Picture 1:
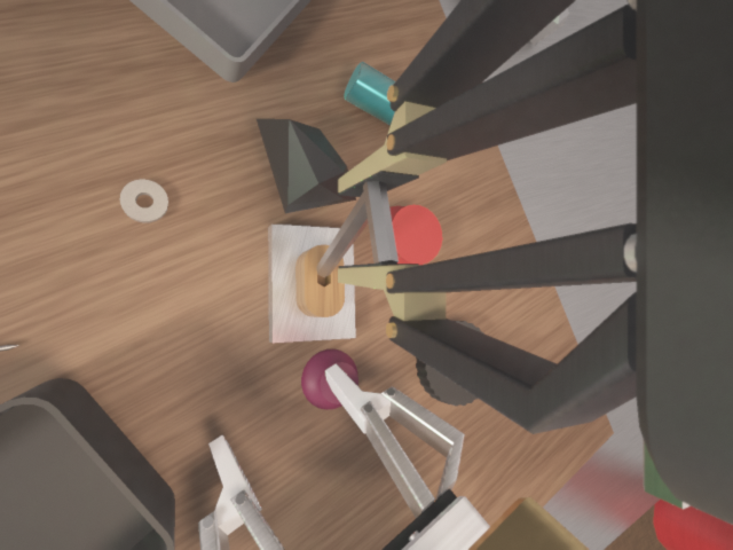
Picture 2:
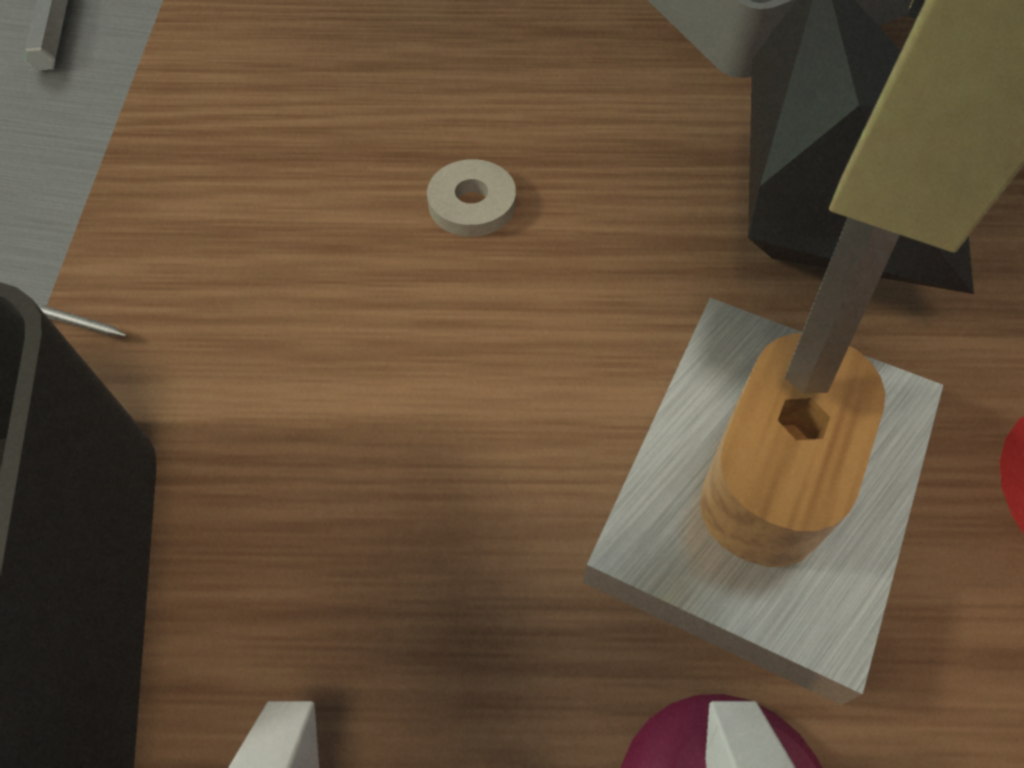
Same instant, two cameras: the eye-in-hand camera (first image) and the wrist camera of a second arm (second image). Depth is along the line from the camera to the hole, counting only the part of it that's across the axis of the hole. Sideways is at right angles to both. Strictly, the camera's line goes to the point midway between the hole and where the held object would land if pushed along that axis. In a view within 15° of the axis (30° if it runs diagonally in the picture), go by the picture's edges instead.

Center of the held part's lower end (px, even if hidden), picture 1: (323, 270)
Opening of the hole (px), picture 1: (324, 278)
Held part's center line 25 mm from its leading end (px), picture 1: (335, 252)
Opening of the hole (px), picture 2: (803, 418)
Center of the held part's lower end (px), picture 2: (807, 380)
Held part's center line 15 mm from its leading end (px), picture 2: (836, 313)
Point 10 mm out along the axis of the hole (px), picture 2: (822, 390)
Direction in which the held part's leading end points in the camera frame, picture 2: [-0.06, 0.72, 0.69]
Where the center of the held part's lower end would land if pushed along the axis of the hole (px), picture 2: (797, 396)
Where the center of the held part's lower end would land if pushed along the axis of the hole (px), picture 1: (320, 271)

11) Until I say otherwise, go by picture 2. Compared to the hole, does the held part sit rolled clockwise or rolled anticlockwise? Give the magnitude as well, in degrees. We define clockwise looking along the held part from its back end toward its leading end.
0°

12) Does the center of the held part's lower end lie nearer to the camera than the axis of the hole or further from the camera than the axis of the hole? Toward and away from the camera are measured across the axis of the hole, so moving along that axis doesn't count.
Further

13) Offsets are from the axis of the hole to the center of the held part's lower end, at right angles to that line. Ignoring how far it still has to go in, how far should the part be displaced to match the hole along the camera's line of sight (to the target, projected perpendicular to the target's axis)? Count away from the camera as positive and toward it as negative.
-4 mm

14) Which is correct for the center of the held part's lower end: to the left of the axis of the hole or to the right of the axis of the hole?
Left

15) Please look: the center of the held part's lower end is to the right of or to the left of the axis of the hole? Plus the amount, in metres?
0.003 m left

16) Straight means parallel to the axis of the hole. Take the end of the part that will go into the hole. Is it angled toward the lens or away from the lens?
Toward the lens

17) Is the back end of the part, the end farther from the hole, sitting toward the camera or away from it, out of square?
Away from it

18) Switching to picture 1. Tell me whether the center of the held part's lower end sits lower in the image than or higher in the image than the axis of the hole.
Higher

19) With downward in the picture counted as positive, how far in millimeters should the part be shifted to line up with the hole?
+4 mm
